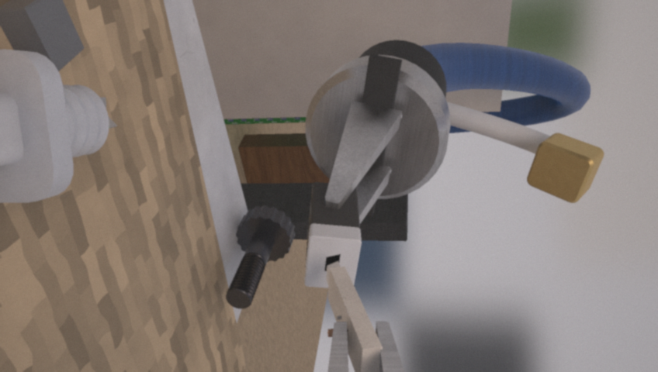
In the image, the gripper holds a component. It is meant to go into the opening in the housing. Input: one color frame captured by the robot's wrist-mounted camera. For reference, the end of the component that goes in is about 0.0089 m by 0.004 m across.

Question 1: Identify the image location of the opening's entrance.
(332, 264)
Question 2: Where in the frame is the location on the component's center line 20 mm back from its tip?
(346, 306)
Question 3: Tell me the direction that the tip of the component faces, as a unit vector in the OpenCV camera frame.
[-0.22, -0.40, 0.89]
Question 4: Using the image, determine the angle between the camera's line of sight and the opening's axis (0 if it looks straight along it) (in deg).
40°
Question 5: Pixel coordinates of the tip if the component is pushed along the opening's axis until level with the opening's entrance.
(331, 258)
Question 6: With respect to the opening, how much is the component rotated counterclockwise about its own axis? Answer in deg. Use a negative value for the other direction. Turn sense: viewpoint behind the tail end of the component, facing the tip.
+3
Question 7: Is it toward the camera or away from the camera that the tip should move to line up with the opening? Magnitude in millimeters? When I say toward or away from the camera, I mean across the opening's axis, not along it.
away, 3 mm
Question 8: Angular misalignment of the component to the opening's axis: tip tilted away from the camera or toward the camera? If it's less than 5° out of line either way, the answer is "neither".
away
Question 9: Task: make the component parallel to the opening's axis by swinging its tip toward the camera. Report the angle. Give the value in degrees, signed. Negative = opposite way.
+7
